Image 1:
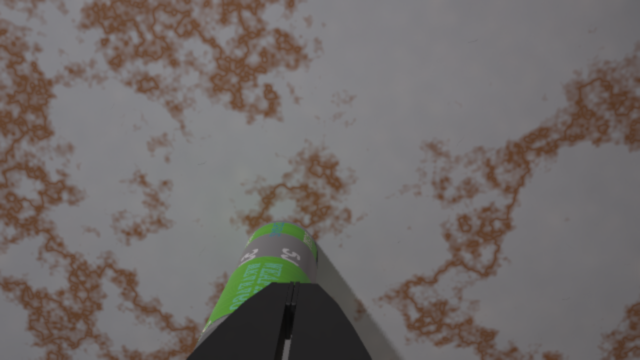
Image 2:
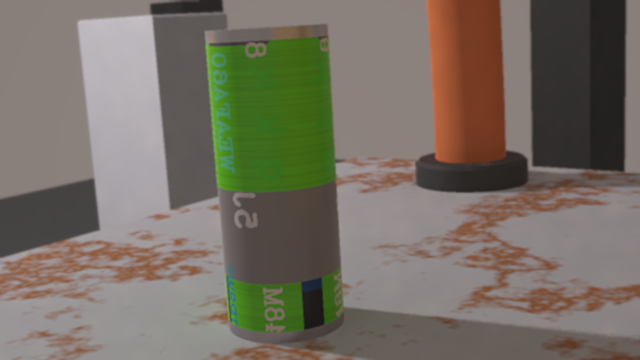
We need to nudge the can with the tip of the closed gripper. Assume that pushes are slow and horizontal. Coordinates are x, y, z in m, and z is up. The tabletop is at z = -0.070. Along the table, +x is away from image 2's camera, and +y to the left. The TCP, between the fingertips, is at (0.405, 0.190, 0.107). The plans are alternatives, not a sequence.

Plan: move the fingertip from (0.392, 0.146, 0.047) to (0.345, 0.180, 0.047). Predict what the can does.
It starts to tip over.

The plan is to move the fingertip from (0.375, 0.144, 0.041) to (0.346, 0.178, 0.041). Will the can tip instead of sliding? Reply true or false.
true

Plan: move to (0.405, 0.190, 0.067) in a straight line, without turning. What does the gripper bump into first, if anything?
Nothing

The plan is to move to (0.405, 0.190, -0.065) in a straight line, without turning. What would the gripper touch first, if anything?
Nothing
